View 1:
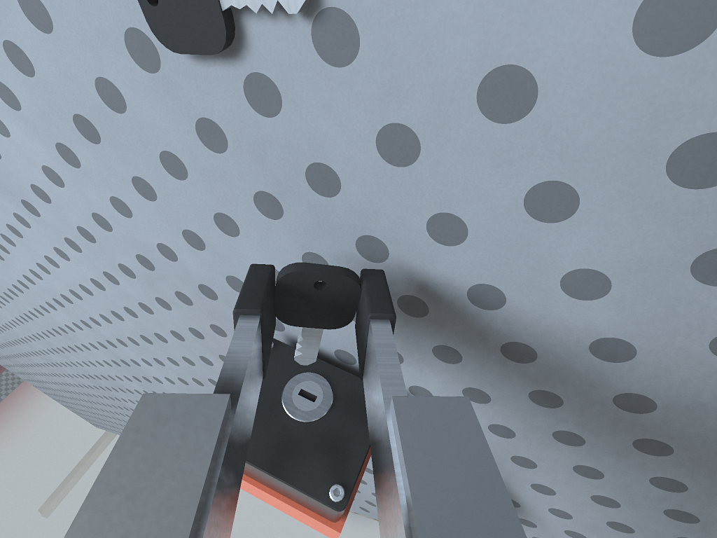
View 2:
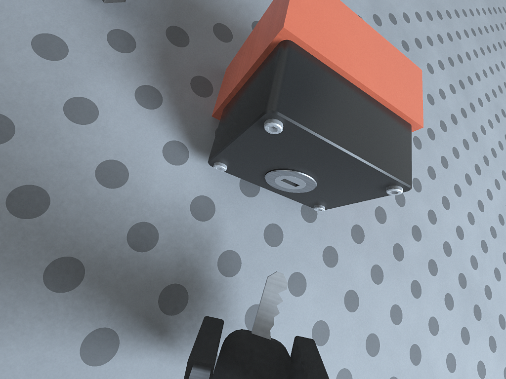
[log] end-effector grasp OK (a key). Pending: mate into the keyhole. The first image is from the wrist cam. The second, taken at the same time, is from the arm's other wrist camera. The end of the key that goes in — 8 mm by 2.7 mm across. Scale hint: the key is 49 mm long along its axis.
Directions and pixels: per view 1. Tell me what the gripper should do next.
Swing the key's rear end 6° left and 6° toward the camera, pivoting on its tip. Turn it 25° clockwise, as seen from its rear end. Shift the key 1.5 mm right and 2.9 mm away from the camera. Then guide it straight in.
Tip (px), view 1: [304, 362]
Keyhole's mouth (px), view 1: [307, 395]
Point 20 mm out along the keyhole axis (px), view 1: [308, 376]
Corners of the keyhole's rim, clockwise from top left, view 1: [301, 388], [317, 396], [314, 402], [297, 394]
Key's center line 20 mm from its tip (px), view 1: [310, 329]
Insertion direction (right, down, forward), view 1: [-0.11, 0.64, 0.76]
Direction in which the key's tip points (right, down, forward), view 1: [-0.20, 0.71, 0.67]
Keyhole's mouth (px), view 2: [290, 182]
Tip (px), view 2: [279, 272]
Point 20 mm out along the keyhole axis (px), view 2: [283, 225]
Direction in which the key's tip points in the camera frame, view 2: [0.30, -0.92, 0.25]
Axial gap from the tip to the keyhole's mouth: 39.3 mm
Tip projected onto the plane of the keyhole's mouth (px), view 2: [294, 180]
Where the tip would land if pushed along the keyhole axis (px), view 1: [304, 402]
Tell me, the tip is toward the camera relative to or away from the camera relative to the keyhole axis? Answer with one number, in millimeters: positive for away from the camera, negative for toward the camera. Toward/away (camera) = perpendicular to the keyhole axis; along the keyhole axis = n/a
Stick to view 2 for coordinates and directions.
-2.8
